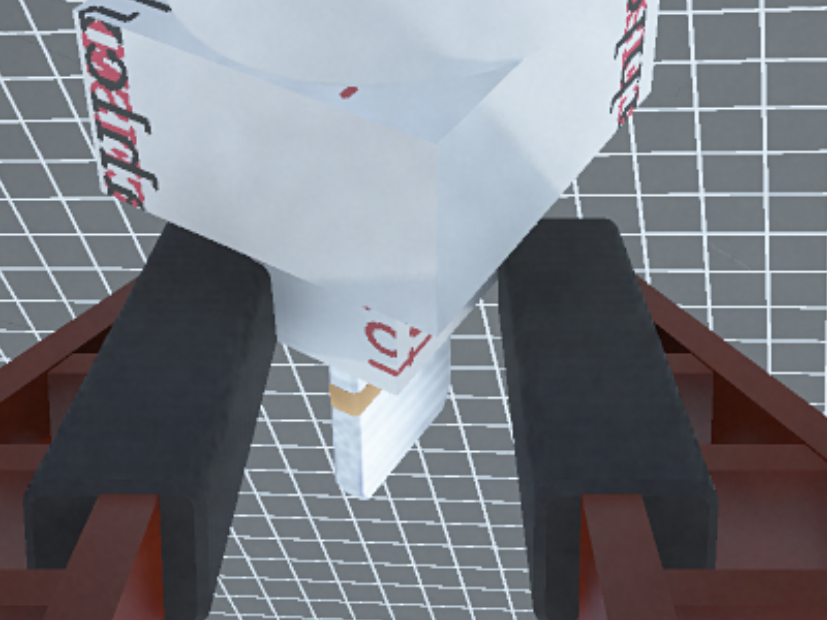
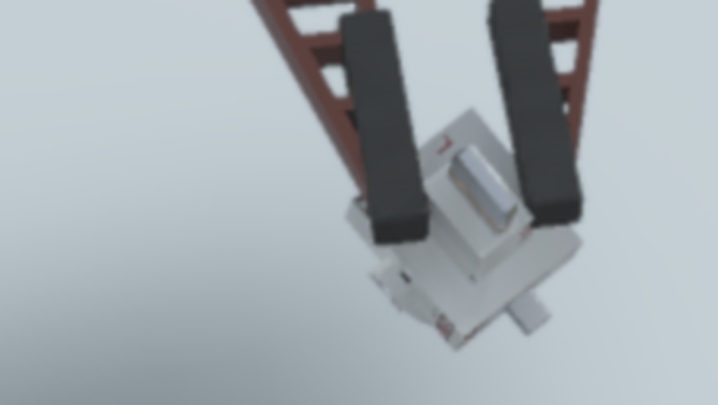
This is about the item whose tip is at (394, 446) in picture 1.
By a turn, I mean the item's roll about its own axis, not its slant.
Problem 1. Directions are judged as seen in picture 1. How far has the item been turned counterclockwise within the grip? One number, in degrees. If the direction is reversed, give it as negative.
-32

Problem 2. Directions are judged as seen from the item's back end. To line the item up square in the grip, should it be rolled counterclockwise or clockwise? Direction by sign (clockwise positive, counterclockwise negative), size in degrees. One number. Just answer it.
-32
